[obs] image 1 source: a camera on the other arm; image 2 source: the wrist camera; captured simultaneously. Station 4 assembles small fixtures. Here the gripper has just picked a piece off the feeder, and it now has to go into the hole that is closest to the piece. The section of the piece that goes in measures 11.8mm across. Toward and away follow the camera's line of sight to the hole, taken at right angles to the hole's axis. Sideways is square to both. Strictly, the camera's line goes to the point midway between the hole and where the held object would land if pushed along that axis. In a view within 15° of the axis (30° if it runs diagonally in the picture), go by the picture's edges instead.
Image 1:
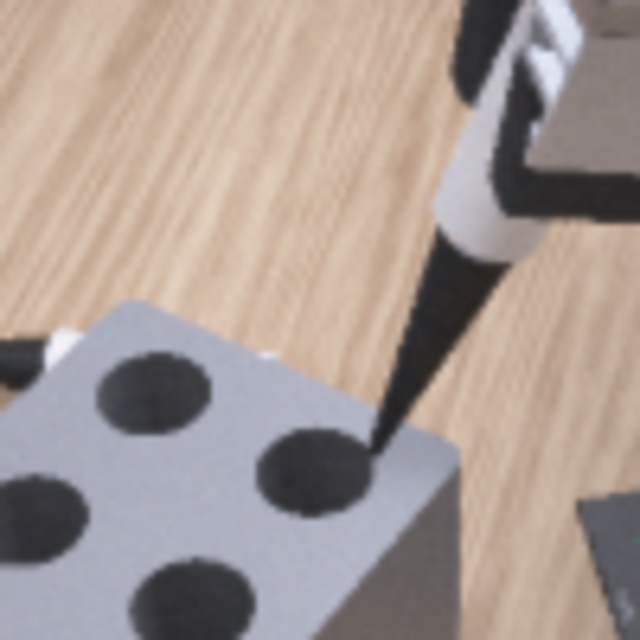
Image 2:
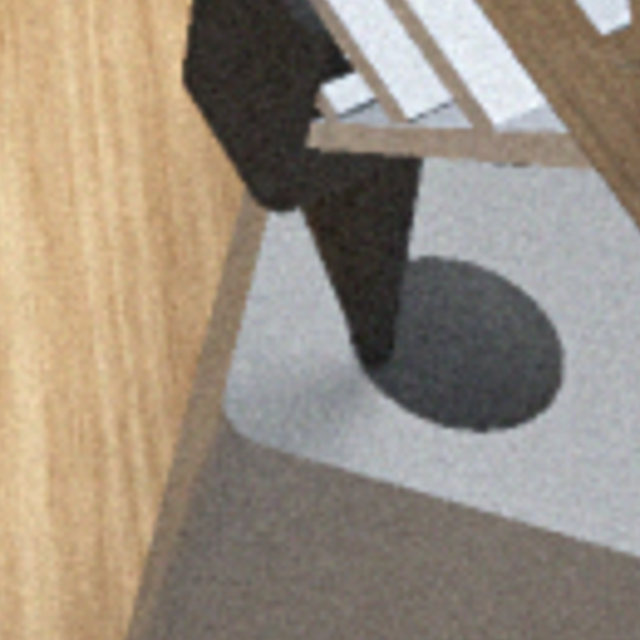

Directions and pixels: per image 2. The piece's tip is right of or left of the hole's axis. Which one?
left

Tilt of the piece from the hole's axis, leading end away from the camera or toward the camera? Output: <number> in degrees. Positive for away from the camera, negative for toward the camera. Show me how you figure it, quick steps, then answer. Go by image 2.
Leading end at (375, 354)
20 mm back along its center line: (361, 227)
If it were straight, that would be at (454, 187)
The difference has a component of 60.6 px toward the camera
At about 10.34 px/mm, that's 60.6 / 10.34 = 5.9 mm
Its back end leans asin(5.9 / 20) = 17° that way, so its leading end points away from the camera
So: 17

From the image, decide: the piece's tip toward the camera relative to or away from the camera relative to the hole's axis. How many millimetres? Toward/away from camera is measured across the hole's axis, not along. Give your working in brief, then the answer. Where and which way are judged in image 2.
Image 2: leading end at (375, 354), hole at (455, 341)
Image 1: leading end at (373, 451), hole at (315, 471)
Let g be the gap along the axis, d the offset away from image 2's camera, and s the offset to the right in image 2
s ≈ -5.1 mm
In image 2 it looks -3.7 mm out along the axis: 0.66 g + 0.75 d + 0.02 s = -3.7
In image 1 it looks 2.2 mm out along the axis: 0.67 g - 0.47 d + 0.57 s = 2.2
Solving: g = 2.6 mm, d = -7.1 mm
So: 7.1 mm toward

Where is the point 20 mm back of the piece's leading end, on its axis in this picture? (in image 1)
(422, 352)

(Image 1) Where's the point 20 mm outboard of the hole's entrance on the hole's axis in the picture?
(307, 373)

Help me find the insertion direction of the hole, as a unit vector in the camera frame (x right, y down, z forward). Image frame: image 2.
[-0.07, 0.62, 0.78]

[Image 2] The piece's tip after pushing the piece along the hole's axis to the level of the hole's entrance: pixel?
(366, 374)

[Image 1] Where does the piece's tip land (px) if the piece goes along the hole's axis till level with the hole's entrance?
(374, 463)

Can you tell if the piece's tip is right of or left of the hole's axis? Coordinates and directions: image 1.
right

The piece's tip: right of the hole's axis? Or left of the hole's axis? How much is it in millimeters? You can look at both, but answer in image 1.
8.7 mm right
